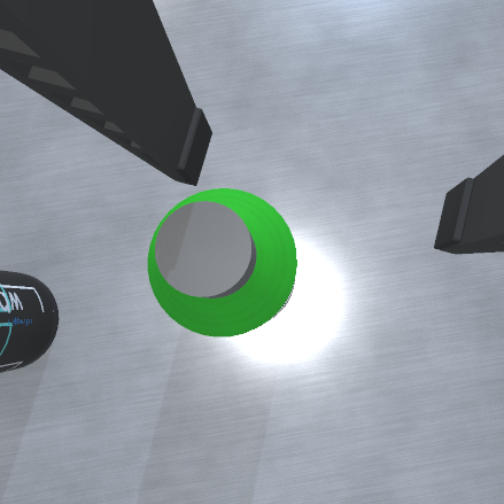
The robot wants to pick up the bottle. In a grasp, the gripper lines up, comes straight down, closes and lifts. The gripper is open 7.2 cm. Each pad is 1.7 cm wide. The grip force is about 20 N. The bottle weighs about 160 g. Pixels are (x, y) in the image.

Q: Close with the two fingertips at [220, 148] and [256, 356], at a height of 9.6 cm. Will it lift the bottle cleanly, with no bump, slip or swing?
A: Yes
